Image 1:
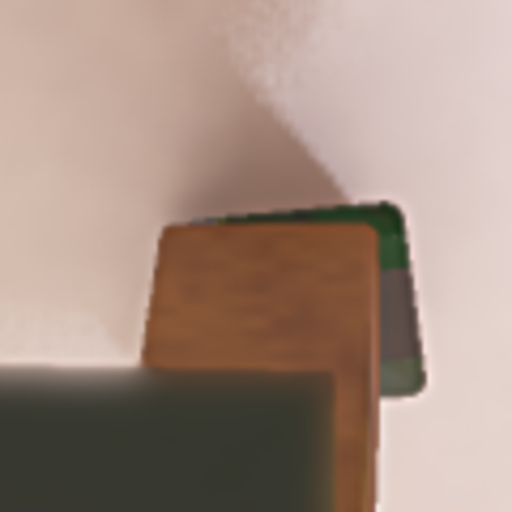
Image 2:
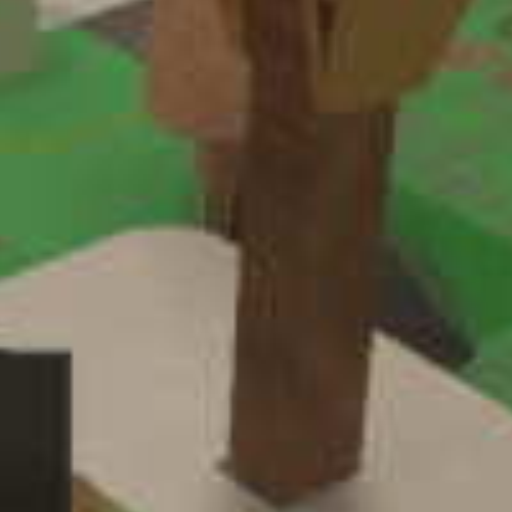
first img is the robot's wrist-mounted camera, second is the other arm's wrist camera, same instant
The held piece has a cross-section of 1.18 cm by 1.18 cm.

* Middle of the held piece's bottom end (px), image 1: (271, 320)
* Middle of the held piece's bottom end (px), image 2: (293, 462)
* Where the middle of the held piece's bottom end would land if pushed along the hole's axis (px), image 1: (271, 319)

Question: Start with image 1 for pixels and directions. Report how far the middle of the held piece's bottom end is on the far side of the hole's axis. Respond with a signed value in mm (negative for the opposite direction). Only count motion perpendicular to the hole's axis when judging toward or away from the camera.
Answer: 0.8
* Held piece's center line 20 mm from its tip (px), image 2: (305, 319)

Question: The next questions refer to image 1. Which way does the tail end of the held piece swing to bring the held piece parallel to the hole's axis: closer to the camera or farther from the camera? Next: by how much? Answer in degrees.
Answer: 0 deg
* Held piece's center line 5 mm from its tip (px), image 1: (267, 365)
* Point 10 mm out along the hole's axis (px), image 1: (297, 402)
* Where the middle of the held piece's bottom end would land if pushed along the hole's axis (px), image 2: (293, 463)

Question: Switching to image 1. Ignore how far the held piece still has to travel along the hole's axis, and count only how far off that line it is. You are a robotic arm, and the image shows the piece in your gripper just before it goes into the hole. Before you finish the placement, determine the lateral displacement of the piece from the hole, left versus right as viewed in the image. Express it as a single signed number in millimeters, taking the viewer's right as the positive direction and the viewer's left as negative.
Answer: -1.8 mm
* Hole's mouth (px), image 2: (283, 470)
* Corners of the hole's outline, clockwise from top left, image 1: (177, 221), (402, 199), (428, 395), (211, 415)
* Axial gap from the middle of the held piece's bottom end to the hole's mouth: 0.2 mm
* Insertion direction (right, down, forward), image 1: [-0.01, -0.58, 0.82]

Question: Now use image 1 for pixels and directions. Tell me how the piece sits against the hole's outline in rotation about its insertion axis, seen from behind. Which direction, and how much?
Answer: Clockwise, 6 degrees
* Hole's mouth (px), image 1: (305, 309)

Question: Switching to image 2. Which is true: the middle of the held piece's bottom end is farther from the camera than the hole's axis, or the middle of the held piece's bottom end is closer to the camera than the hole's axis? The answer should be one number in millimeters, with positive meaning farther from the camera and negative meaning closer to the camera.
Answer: 1.6

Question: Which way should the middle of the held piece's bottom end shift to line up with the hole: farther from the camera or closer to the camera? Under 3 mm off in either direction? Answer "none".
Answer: none
